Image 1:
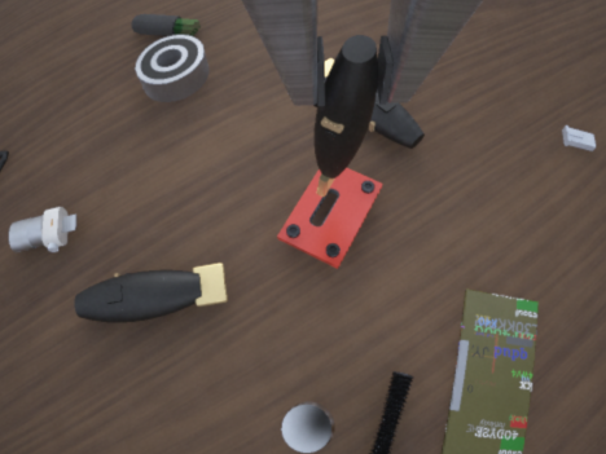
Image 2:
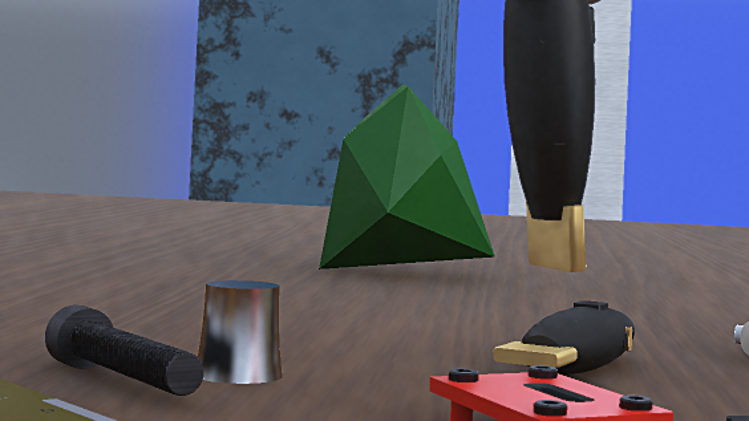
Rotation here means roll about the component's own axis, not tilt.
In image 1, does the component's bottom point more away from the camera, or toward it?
away

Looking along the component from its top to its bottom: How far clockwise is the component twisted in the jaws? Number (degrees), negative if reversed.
29
